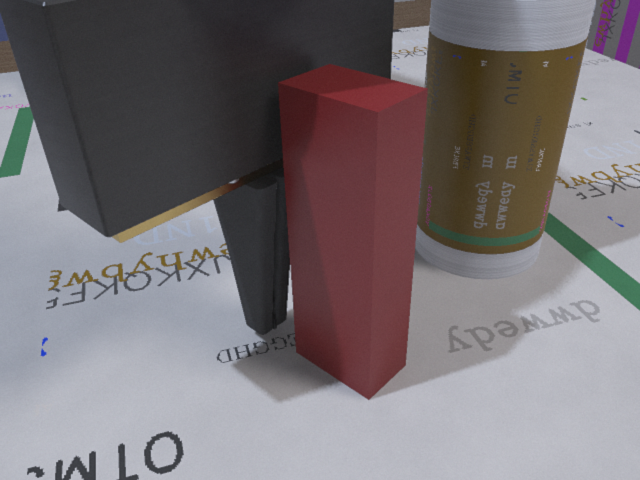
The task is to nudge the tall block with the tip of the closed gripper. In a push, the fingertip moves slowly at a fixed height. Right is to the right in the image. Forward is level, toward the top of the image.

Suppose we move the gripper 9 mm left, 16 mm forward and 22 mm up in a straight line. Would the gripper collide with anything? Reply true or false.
false
